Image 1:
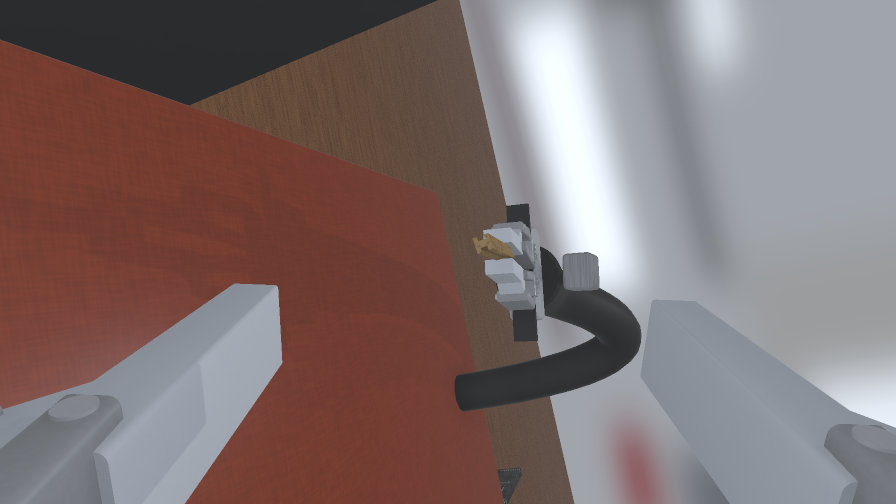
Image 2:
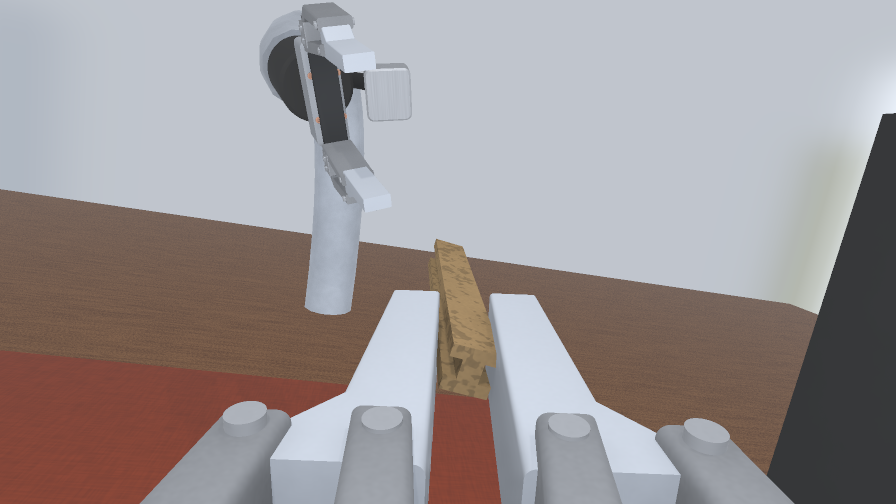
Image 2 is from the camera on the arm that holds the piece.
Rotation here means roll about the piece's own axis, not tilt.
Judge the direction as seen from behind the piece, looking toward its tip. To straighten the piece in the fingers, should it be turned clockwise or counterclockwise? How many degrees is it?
15° counterclockwise
